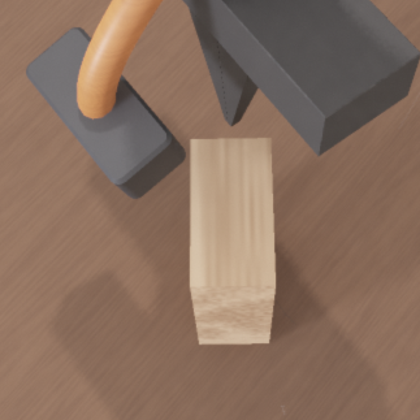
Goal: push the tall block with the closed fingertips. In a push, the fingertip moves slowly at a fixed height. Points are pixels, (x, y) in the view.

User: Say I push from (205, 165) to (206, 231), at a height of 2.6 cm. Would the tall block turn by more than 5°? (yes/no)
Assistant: yes
